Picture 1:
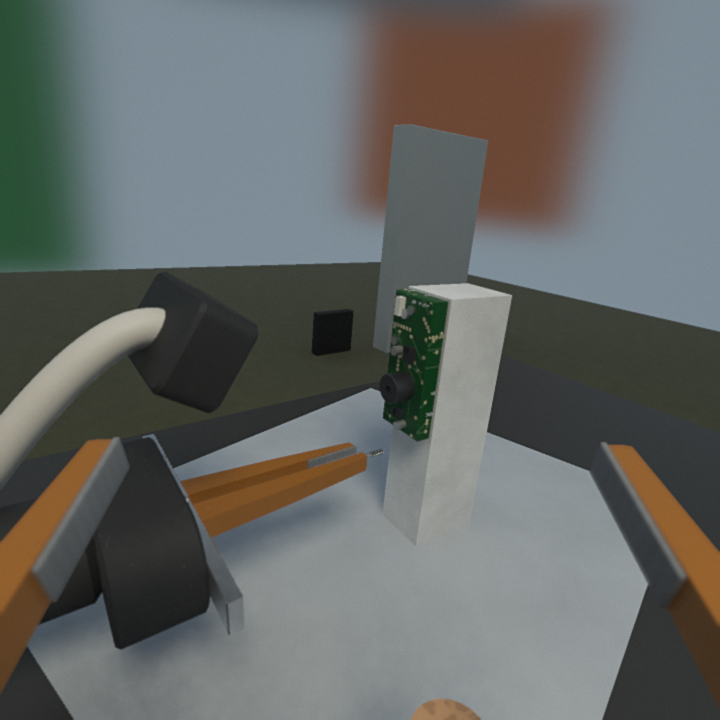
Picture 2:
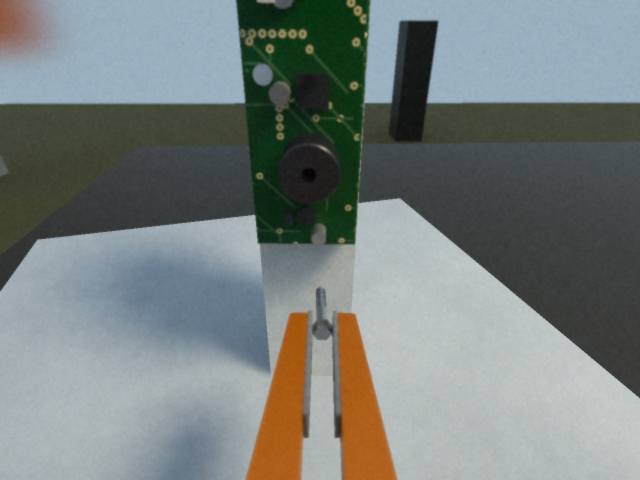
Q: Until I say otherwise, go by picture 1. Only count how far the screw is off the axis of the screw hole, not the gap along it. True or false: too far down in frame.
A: True
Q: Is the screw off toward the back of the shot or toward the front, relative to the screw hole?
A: Toward the back
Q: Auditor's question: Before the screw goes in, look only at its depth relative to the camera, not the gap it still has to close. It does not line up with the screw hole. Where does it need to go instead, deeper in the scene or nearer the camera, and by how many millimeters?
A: Nearer the camera, 15.9 mm
